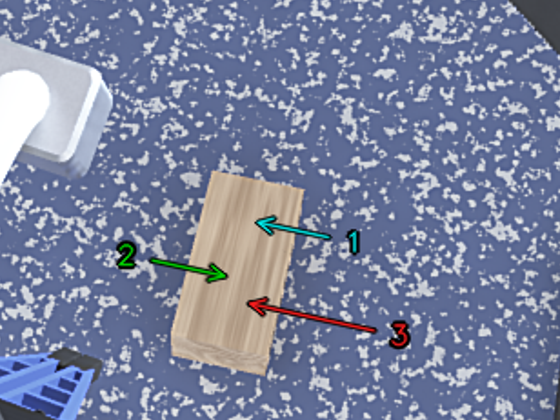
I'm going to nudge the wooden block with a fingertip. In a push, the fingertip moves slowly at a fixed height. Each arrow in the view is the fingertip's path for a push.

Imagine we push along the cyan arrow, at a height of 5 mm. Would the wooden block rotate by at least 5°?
Yes
